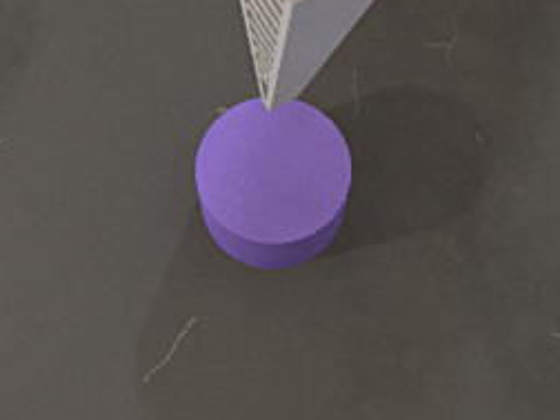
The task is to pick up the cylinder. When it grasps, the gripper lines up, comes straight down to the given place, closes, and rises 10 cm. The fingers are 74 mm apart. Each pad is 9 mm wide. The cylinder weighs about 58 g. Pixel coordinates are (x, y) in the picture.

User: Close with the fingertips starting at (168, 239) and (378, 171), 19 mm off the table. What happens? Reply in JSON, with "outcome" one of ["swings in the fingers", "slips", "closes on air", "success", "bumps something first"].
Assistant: {"outcome": "success"}
